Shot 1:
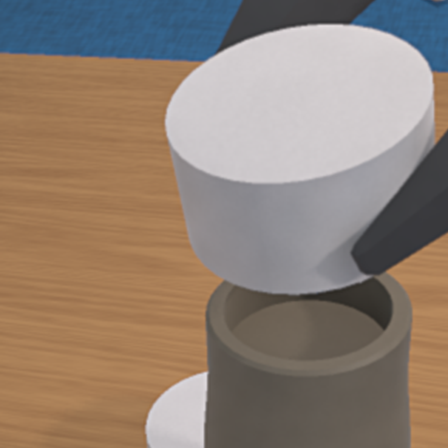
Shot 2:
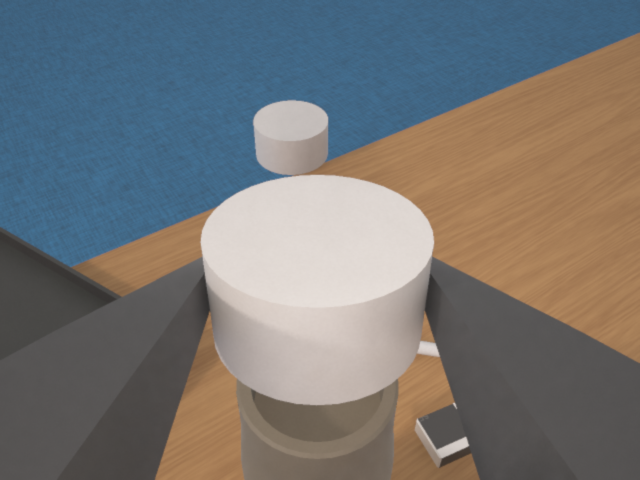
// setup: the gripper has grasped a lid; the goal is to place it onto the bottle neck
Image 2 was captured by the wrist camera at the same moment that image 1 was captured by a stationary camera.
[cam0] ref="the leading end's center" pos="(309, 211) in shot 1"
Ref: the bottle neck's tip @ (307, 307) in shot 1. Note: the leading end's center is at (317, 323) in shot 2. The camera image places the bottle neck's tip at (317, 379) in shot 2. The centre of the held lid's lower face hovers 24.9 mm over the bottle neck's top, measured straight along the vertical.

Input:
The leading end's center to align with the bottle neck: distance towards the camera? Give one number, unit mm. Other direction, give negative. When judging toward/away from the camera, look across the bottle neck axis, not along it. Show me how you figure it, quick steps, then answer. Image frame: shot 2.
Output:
Shot 2: leading end at (317, 323), bottle neck at (317, 379)
Shot 1: leading end at (309, 211), bottle neck at (307, 307)
Let g be the gap along the axis, d the offset away from shot 2's camera, and s the offset to the right in shot 2
s ≈ 0.0 mm
In shot 2 it looks 13.5 mm out along the axis: 0.55 g + 0.83 d = 13.5
In shot 1 it looks 19.9 mm out along the axis: 0.8 g - 0.42 d + 0.43 s = 19.9
Solving: g = 24.8 mm, d = -0.2 mm
=> -0.2
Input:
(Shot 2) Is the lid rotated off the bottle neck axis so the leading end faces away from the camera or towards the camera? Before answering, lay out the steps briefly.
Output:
If it were straight, the lid would be seen about 39° from end-on
It's seen about 47° from end-on
Its upper end leans 47 - 39 = 8° away from the camera, so its leading end points towards the camera
=> Towards
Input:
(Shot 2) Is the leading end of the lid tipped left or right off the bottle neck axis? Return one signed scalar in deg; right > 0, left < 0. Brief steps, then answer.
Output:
Leading end at (317, 323)
20 mm back along its center line: (317, 258)
If it were straight, that would be at (317, 267)
The difference has a component of 0.0 px left
At about 4.44 px/mm, that's 0.0 / 4.44 = 0.0 mm
Its upper end leans asin(0.0 / 20) = 0° that way
=> 0
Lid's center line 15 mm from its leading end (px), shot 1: (302, 152)
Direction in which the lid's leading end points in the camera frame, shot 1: [0.26, 0.65, 0.71]
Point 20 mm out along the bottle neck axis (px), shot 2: (317, 334)
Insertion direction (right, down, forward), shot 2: [0.00, 0.73, 0.68]
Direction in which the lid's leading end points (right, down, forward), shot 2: [0.00, 0.82, 0.57]
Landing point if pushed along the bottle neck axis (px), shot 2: (317, 380)
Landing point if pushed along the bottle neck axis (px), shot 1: (308, 307)
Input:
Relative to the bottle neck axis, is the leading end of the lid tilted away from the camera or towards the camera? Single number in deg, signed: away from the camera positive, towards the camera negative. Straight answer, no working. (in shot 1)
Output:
6
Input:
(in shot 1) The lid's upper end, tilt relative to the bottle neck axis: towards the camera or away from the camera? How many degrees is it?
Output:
6 deg towards
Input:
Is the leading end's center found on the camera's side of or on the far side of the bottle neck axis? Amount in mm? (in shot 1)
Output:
0.2 mm to the far side
